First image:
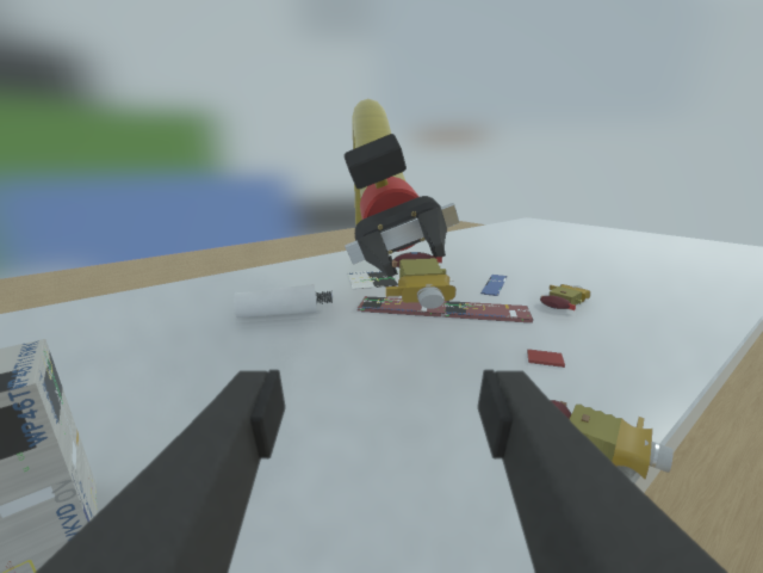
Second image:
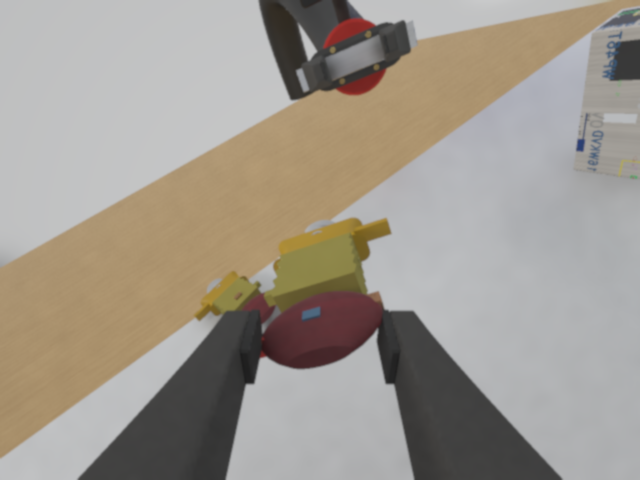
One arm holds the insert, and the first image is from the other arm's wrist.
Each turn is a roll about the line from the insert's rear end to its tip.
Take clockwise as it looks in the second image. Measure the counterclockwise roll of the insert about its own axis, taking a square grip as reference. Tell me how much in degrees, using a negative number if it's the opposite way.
20
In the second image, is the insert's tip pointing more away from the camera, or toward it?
away
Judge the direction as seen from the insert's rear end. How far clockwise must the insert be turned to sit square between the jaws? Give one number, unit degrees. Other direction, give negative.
20
